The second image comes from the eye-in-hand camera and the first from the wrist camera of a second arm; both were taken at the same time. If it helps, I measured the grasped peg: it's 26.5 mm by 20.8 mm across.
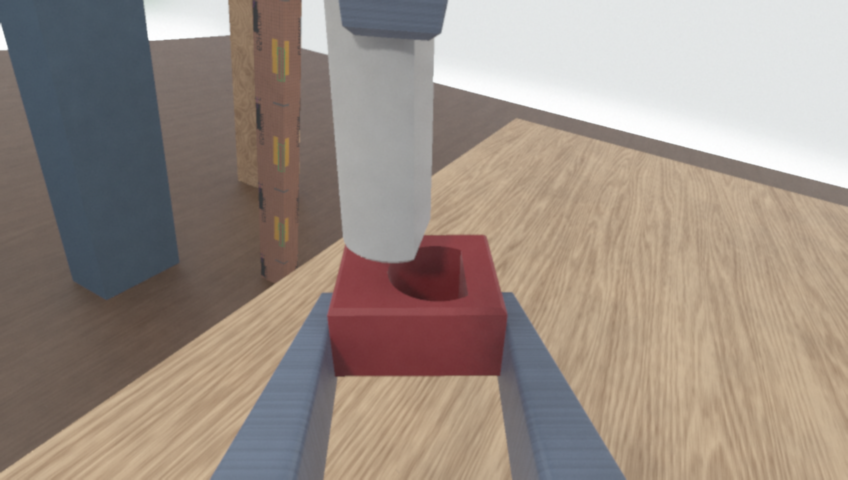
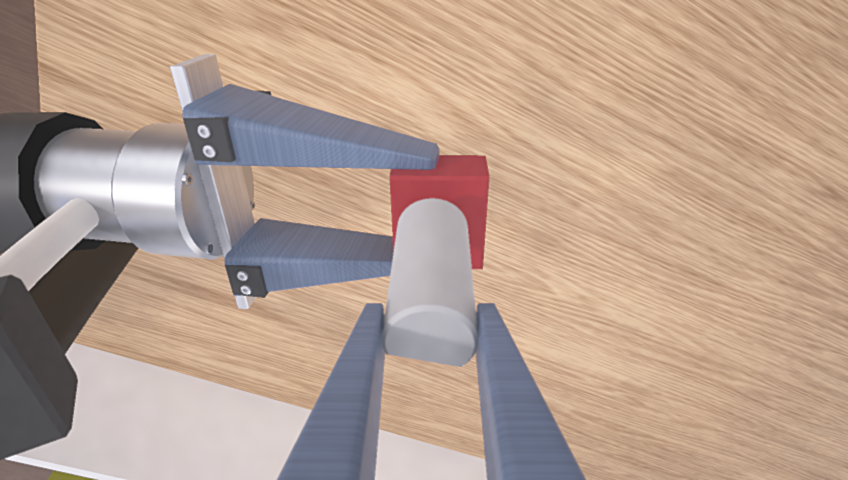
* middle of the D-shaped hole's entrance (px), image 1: (436, 271)
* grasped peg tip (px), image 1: (394, 238)
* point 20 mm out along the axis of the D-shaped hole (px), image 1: (437, 205)
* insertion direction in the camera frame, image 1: [0.00, 0.87, 0.50]
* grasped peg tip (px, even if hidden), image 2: (432, 227)
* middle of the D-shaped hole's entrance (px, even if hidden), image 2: (433, 237)
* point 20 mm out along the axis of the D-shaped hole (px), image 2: (432, 266)
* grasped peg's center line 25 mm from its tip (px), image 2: (431, 266)
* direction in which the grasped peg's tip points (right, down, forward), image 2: [0.04, -0.54, 0.84]
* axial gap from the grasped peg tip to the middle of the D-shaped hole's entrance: 11 mm
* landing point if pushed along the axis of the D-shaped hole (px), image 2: (433, 214)
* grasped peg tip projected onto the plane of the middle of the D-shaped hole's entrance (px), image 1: (395, 271)
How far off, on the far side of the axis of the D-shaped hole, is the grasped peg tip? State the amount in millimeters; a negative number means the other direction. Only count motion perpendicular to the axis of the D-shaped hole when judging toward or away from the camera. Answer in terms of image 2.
-11
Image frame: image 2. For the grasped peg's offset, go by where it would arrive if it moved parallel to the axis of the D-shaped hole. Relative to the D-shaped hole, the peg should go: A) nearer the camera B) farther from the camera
B
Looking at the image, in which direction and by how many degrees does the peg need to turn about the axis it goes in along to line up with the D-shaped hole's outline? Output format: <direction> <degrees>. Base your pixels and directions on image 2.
counterclockwise 12
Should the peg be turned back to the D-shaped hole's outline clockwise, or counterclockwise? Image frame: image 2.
counterclockwise
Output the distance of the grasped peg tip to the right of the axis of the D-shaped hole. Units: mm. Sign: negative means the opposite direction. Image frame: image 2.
0
